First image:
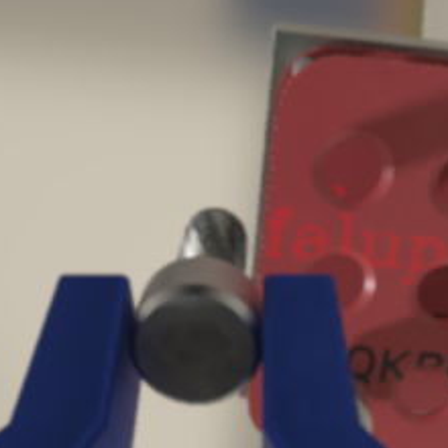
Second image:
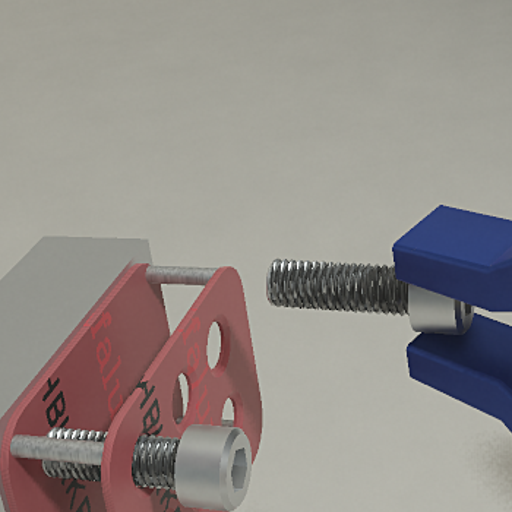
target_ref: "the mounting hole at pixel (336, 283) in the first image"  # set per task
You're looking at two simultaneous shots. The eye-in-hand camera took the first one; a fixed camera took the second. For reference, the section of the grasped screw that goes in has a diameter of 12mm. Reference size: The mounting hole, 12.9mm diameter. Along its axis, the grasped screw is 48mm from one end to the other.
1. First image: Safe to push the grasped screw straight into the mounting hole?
Not yet. Tilt the grasped screw's tail end 2° to the near side, pivoting on its tip. Shift the grasped screw 24 mm right and 18 mm to the far side. Then guide it straight in.
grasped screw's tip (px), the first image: [216, 237]
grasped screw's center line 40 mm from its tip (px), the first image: [199, 326]
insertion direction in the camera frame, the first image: [0.00, -0.43, 0.90]
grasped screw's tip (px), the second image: [274, 282]
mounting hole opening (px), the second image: [185, 399]
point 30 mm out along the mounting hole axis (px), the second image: [300, 408]
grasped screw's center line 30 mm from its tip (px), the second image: [393, 290]
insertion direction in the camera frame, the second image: [-0.94, -0.01, 0.33]
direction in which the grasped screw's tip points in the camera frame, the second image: [-0.93, -0.03, 0.36]
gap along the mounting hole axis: 22 mm
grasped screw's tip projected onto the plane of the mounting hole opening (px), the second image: [189, 278]
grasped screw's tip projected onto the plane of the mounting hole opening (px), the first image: [222, 206]
